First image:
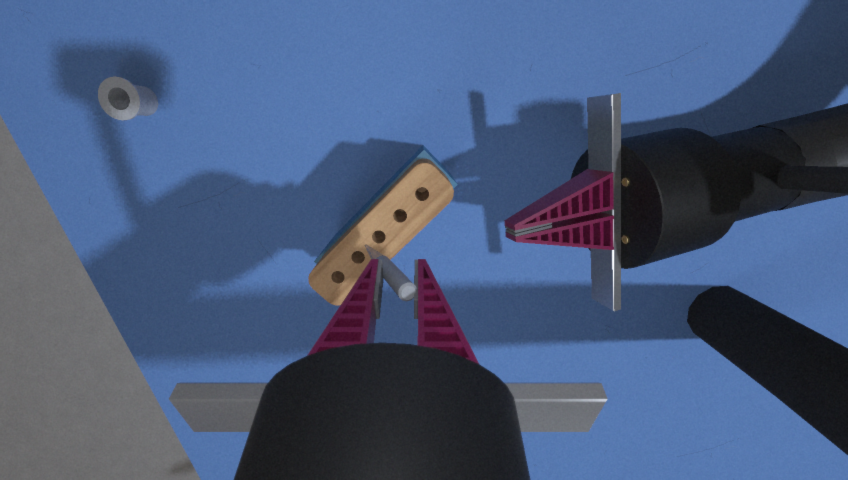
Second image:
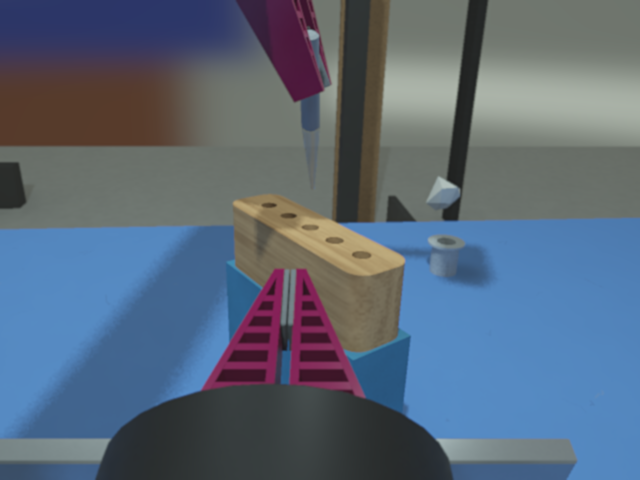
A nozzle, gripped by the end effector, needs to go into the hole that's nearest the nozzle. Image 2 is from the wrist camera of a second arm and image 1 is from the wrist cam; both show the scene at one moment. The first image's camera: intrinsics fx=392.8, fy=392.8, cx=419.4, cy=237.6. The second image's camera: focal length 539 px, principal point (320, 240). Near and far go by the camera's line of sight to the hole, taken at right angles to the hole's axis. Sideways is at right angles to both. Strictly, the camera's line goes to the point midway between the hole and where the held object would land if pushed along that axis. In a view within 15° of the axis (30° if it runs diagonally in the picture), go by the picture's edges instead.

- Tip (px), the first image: (365, 245)

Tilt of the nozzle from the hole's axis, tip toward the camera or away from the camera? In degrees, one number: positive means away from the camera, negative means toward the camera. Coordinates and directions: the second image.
21

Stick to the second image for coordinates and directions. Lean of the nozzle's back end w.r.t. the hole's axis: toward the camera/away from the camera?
Toward

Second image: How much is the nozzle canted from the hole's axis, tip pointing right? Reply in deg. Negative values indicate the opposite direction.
2

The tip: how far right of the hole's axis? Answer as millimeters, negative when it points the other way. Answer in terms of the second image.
1
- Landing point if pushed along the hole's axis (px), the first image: (369, 237)
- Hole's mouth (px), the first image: (378, 236)
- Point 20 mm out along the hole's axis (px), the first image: (375, 246)
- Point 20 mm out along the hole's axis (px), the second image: (311, 185)
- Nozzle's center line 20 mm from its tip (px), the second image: (311, 151)
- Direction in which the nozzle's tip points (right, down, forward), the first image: [-0.36, -0.24, 0.90]
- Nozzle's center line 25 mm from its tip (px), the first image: (377, 258)

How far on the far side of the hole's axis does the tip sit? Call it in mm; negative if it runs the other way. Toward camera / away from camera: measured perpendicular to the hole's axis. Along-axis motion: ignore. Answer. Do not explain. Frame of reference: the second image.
5
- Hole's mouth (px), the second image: (310, 227)
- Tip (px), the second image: (312, 188)
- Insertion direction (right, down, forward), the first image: [0.00, -0.27, 0.96]
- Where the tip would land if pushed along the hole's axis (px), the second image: (311, 223)

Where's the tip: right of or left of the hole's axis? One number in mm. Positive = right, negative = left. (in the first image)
-5

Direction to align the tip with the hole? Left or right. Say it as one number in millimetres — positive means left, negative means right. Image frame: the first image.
-5

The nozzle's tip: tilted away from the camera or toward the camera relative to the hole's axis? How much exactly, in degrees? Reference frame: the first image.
Away, 9°

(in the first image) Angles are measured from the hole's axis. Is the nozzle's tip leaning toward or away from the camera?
It's leaning away from the camera.
